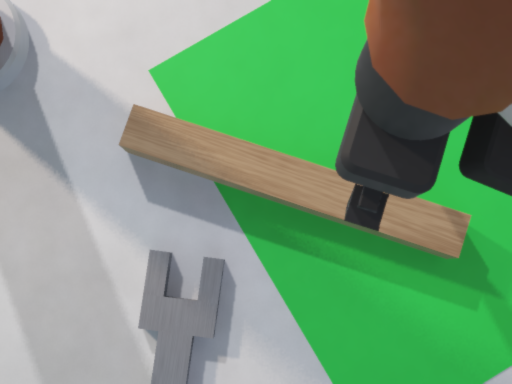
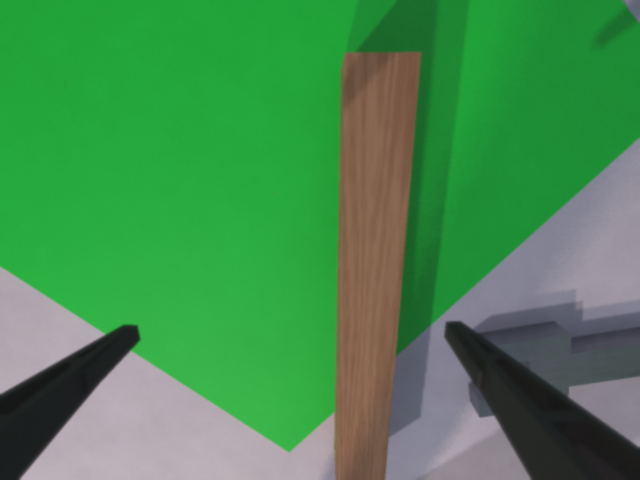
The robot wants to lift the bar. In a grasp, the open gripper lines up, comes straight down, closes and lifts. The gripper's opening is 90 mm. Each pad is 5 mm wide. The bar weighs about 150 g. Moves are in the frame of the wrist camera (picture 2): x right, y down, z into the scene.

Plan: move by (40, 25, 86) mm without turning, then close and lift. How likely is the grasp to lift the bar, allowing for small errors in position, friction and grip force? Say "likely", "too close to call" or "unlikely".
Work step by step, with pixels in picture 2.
Open fingertips: (295, 330) and (453, 328)
Their height above the table: 21 mm
Way in: clear.
The fingers overlap it by 9 mm from their tips.
Width at the pads: 30 mm
Once gripped, the pads press on it head-on.
Weight: about 150 g
Center of mass: (365, 306), 12 mm horizontally from the middle of where it's gripped
The pads can hold that.
Answer: likely

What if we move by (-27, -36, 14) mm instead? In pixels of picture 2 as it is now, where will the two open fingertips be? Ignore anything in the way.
(83, 215) and (346, 211)

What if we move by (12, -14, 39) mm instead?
(222, 270) and (434, 268)
